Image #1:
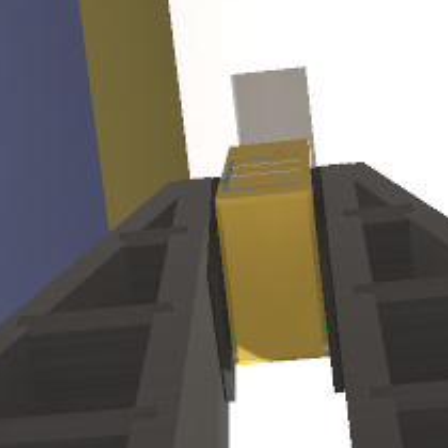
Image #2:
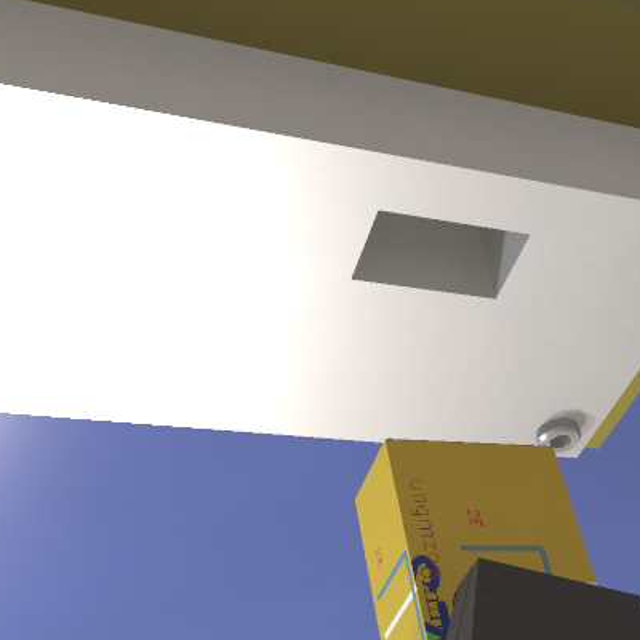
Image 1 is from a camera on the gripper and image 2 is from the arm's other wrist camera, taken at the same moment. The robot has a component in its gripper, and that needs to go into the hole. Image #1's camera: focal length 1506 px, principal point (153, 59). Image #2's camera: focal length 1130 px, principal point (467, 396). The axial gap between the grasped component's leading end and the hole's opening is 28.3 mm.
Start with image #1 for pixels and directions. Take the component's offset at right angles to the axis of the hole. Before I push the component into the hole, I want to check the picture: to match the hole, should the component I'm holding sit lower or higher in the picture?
higher
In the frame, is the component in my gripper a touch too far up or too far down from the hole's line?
down
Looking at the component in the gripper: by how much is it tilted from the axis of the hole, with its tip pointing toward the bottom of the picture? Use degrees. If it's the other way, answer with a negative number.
2
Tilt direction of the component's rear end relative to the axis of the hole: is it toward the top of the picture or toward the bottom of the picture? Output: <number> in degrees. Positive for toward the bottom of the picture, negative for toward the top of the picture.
-2
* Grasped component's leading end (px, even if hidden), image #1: (276, 210)
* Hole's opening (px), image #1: (275, 133)
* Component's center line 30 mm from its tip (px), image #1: (272, 272)
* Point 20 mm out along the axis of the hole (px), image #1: (274, 164)
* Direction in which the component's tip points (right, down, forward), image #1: [0.09, -0.10, 0.99]
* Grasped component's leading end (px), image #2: (452, 469)
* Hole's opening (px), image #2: (440, 257)
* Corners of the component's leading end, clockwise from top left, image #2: (387, 438), (544, 445), (510, 496), (360, 492)
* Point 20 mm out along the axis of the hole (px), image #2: (473, 401)
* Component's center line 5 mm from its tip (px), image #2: (464, 515)
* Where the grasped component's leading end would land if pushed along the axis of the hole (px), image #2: (408, 252)
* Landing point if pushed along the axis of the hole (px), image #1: (277, 159)
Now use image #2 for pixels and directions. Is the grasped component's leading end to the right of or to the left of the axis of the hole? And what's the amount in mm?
Left, 3.2 mm
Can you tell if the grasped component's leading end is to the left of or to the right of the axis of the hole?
Left
